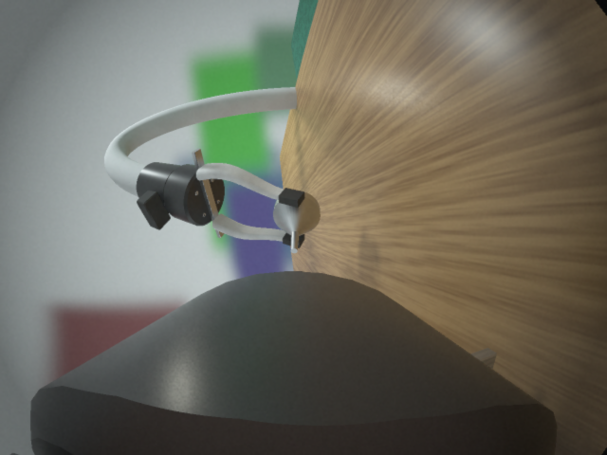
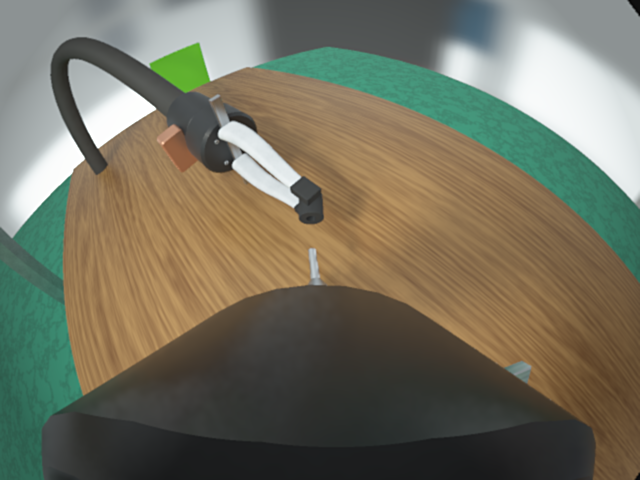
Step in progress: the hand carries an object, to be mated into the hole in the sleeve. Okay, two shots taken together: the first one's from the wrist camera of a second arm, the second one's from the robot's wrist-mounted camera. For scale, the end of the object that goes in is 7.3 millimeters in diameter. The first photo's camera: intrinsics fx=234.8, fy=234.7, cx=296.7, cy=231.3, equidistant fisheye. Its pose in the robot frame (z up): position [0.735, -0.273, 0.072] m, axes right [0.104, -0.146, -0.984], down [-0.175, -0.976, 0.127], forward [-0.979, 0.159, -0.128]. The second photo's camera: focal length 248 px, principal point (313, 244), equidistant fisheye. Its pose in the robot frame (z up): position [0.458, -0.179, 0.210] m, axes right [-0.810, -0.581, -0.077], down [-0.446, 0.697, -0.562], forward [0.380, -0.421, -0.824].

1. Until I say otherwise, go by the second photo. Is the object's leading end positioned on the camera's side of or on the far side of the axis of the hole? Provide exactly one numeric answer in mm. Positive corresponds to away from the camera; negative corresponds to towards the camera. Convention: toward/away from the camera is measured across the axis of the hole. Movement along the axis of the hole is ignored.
-3

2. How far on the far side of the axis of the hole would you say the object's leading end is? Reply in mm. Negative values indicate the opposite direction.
-3

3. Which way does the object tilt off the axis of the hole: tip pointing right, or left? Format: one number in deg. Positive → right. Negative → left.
-5

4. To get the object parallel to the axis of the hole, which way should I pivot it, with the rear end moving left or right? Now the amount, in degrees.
left, 5°
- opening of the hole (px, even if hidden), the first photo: (298, 278)
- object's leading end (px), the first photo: (294, 250)
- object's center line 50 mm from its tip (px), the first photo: (296, 217)
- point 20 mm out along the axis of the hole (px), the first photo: (298, 259)
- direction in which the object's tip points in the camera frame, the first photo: [-0.04, 0.63, -0.78]
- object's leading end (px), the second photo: (311, 249)
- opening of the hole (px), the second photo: (311, 218)
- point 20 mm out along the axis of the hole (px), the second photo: (311, 240)
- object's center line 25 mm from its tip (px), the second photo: (315, 281)
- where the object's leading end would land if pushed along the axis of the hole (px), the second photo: (310, 216)
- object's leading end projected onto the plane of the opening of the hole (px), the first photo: (294, 278)

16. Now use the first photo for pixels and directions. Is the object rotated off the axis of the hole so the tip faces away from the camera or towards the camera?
towards

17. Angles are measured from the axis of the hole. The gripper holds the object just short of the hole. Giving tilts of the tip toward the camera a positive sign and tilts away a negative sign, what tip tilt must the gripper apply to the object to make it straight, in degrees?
-5°
